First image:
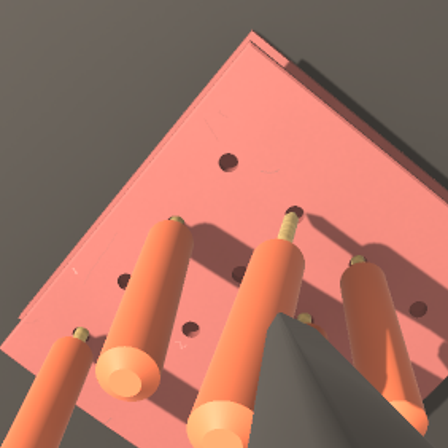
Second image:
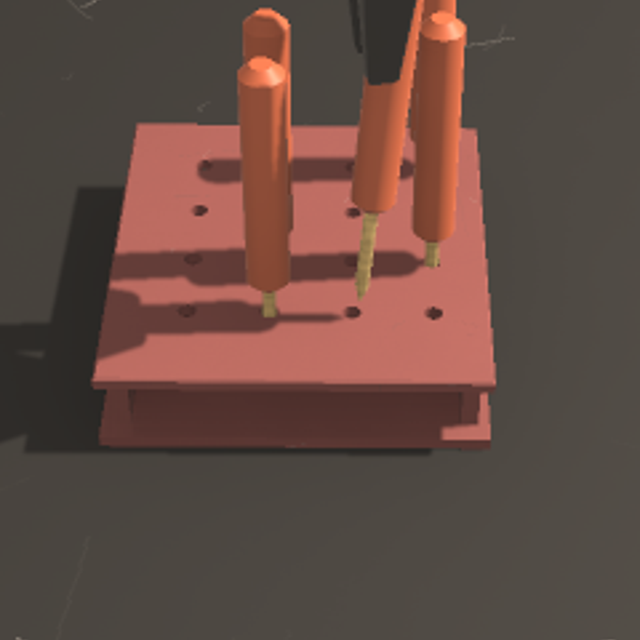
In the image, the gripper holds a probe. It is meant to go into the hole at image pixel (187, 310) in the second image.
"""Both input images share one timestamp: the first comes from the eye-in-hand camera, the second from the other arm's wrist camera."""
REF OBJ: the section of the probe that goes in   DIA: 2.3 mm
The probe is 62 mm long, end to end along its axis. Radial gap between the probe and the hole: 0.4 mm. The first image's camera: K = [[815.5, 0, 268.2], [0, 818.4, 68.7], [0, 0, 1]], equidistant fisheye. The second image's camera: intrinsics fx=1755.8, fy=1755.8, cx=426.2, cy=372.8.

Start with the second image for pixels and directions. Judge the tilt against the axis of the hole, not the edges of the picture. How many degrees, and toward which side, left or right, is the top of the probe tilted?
6 degrees, right
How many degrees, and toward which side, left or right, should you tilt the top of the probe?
6 degrees, left
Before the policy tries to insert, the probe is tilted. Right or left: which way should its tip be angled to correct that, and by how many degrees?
Right, 6 degrees
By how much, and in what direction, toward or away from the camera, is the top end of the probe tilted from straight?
4° away from the camera
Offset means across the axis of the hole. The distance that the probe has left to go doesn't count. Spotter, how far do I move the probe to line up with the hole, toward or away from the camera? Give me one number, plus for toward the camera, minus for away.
-2.9 mm
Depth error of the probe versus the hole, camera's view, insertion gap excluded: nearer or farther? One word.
nearer
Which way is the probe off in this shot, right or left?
It's off to the right.
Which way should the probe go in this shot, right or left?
It should go left.
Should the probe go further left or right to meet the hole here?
left
